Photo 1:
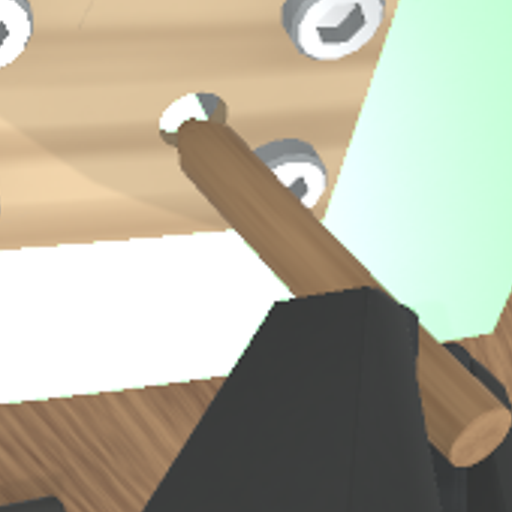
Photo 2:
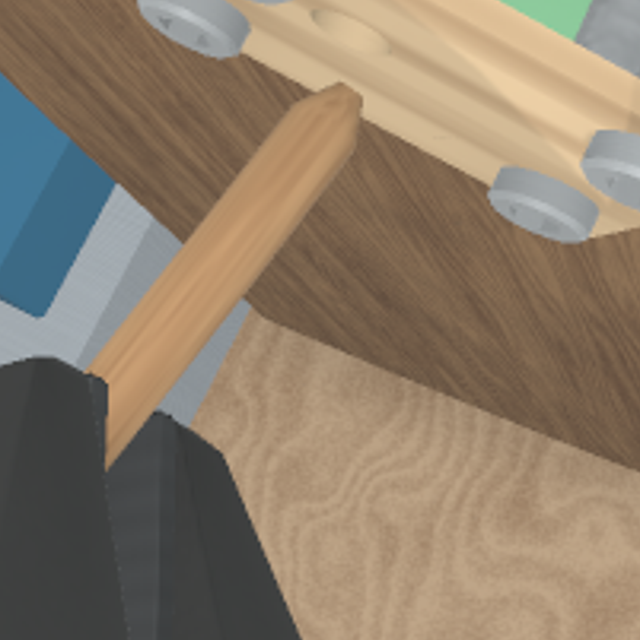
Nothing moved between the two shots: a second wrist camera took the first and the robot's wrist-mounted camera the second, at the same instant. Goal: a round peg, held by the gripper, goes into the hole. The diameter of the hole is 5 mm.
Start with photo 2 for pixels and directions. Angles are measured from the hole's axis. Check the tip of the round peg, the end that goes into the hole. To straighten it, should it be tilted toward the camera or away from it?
Away from it
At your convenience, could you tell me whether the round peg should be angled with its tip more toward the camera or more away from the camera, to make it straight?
Away
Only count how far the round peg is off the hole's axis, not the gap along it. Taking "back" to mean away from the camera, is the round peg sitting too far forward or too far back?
too far back
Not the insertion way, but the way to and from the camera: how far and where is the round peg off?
1.8 mm too far from the camera
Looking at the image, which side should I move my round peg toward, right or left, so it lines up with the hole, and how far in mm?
Left, 1.4 mm
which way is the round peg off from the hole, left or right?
right
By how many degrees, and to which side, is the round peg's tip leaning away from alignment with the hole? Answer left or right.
10.3 degrees, right
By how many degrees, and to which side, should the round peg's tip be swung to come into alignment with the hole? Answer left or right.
10.3 degrees, left
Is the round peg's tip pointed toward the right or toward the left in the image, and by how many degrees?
Toward the right, 10.3°
